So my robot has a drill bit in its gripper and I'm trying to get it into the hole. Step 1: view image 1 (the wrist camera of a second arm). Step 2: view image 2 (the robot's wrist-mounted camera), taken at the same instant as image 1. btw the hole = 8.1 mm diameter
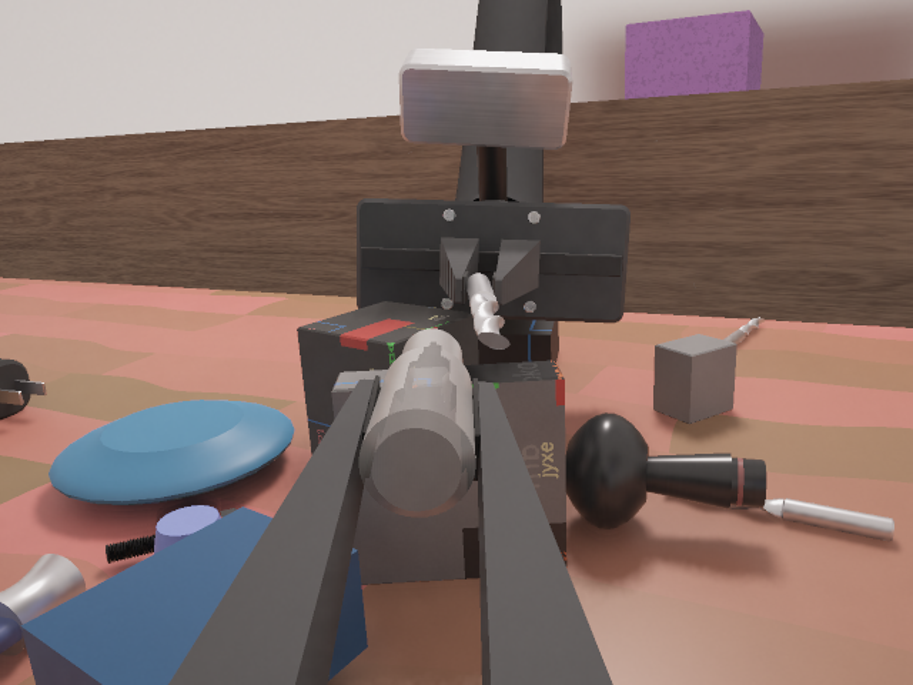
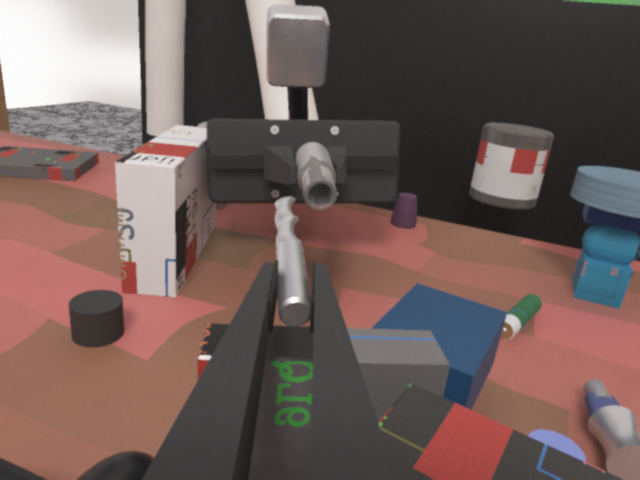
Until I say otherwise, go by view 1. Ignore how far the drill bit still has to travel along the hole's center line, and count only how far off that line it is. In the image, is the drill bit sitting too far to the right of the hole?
Yes
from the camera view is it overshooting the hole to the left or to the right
to the right
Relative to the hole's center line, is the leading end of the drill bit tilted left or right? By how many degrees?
Right, 1°
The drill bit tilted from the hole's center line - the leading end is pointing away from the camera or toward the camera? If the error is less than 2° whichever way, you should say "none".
none
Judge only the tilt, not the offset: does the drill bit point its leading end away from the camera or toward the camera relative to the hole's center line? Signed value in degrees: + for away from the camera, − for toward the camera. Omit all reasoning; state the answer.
0
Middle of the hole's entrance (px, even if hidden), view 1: (432, 357)
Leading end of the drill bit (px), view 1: (493, 340)
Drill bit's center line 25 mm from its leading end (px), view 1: (486, 314)
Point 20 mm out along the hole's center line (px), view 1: (435, 332)
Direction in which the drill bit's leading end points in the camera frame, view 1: [0.02, 0.25, -0.97]
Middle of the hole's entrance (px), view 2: (320, 195)
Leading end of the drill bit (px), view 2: (285, 201)
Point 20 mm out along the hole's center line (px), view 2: (325, 216)
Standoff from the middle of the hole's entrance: 1.0 cm
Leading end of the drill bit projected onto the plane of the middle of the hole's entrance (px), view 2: (285, 192)
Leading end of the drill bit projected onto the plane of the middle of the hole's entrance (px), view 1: (496, 353)
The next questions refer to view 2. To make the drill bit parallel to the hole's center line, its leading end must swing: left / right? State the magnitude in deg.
Right, 1°
